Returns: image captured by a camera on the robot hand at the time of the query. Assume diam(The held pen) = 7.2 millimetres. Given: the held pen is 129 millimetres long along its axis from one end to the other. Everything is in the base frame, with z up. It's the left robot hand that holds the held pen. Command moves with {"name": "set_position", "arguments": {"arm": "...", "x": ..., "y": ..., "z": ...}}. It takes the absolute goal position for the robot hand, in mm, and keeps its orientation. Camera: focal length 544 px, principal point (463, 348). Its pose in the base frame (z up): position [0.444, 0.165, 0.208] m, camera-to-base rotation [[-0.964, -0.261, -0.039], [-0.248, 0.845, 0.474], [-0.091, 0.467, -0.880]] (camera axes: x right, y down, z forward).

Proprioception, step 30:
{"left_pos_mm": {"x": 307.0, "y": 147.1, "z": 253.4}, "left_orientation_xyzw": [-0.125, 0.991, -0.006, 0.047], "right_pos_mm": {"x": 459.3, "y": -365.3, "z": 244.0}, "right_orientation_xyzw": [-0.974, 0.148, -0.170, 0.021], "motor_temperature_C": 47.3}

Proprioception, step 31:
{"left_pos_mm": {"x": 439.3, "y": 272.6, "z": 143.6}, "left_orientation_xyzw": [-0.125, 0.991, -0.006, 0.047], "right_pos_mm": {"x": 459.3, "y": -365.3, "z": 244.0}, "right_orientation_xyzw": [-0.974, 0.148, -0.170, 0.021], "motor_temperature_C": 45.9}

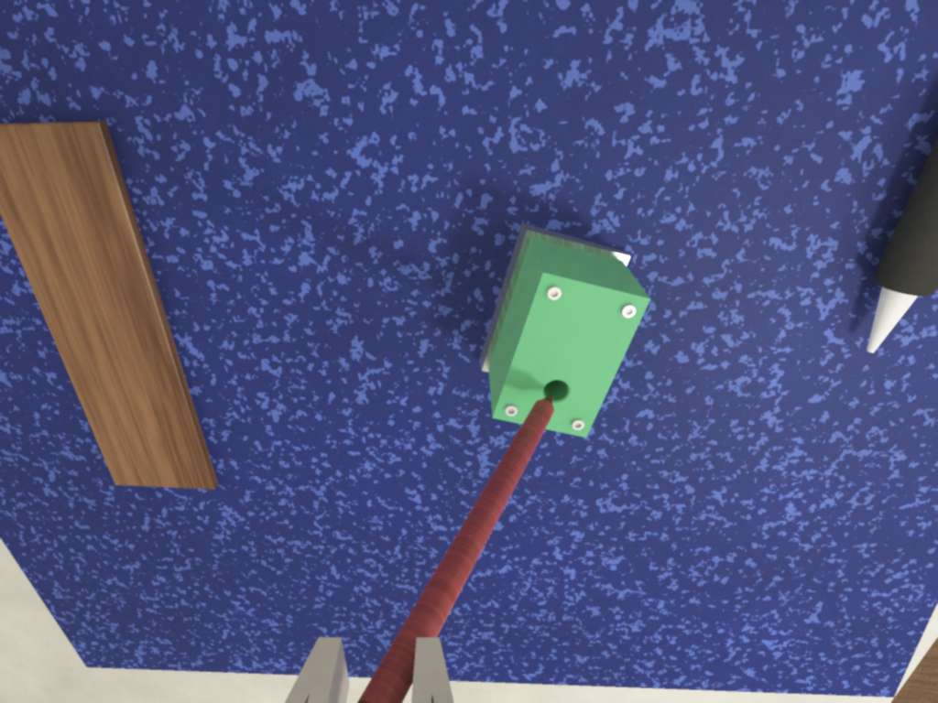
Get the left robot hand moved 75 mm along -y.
{"name": "set_position", "arguments": {"arm": "left", "x": 439.3, "y": 197.6, "z": 143.6}}

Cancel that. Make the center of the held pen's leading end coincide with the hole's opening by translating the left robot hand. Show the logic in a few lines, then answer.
Now at {"x": 439.3, "y": 272.6, "z": 143.6}
Move by {"x": -1.6, "y": -0.4, "z": -2.4}
x: 439.3 - 1.6 = 437.7
y: 272.6 - 0.4 = 272.2
z: 143.6 - 2.4 = 141.2
Final answer: {"name": "set_position", "arguments": {"arm": "left", "x": 437.7, "y": 272.2, "z": 141.2}}
